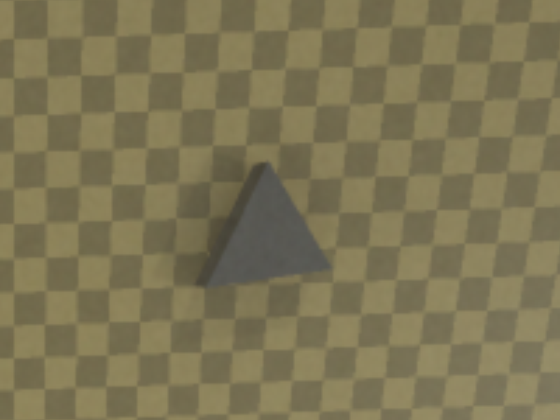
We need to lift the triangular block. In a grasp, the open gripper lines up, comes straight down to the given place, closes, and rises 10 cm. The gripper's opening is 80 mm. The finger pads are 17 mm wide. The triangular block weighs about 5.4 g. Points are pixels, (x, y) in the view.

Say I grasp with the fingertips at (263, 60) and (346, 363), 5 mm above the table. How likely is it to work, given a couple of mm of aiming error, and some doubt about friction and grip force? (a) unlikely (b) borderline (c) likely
b
